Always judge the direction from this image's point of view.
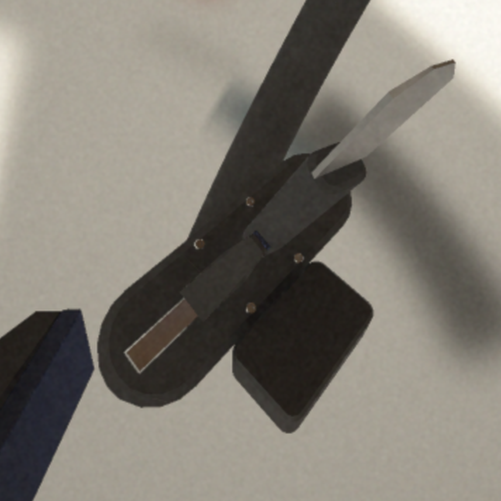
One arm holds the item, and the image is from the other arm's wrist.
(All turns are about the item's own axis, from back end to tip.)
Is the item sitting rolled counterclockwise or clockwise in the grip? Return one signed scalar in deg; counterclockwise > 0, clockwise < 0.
-16
